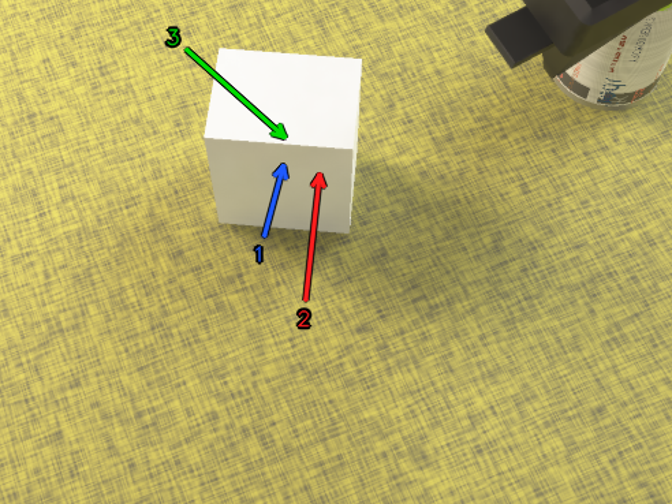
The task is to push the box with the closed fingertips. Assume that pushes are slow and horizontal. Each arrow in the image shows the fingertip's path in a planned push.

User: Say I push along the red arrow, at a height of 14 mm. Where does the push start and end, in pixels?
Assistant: From (305, 299) to (319, 174)

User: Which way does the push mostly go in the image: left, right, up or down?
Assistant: up

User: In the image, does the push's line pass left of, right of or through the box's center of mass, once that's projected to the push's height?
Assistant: Right of it

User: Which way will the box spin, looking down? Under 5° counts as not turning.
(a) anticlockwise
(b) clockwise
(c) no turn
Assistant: a
